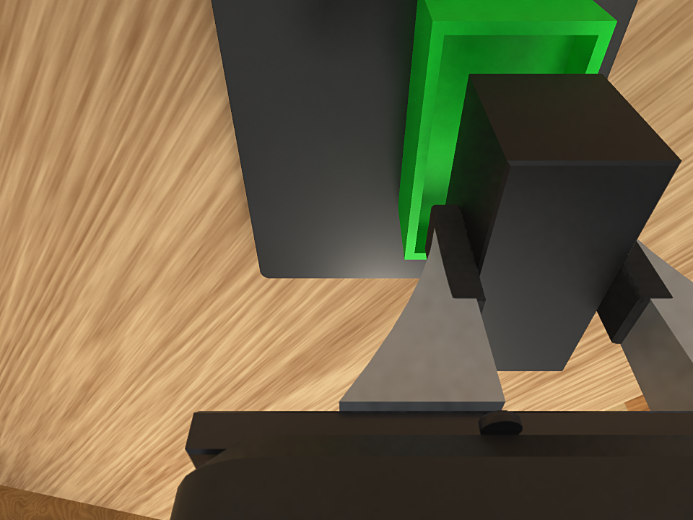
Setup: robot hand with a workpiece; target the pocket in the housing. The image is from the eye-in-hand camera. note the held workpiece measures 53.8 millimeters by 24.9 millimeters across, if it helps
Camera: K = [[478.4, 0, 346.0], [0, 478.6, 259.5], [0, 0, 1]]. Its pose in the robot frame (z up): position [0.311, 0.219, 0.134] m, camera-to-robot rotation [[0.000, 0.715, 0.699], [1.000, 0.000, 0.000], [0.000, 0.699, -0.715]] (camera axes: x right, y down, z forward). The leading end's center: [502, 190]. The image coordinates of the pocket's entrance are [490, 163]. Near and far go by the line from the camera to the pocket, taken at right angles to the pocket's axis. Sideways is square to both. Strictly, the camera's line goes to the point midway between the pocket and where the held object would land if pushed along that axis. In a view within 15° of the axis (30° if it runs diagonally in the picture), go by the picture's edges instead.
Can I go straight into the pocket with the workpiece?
Yes. It's lined up and straight, so push it straight in.

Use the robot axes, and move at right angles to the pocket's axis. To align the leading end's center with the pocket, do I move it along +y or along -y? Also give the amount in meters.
-y, 0.0007 m

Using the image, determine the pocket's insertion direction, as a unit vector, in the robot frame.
[0.00, 0.00, -1.00]

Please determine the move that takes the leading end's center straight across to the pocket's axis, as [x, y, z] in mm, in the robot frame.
[-0.4, -0.7, 0.0]

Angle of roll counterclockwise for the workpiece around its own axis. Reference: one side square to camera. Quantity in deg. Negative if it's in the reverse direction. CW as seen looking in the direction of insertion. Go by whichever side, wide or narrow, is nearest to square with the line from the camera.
-28.8

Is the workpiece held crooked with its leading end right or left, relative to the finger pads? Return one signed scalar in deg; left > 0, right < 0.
0.0
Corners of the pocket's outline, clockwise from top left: [444, 35], [598, 35], [521, 253], [414, 253]
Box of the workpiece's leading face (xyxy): [434, 75, 597, 271]
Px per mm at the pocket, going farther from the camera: 3.3
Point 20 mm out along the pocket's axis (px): [510, 216]
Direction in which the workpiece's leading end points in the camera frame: [0.00, -0.70, 0.72]
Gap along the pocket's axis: 0.0101 m
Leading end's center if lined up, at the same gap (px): [499, 188]
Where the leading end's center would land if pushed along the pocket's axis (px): [492, 165]
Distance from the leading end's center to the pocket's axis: 0.0008 m
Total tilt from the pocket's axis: 0.1°
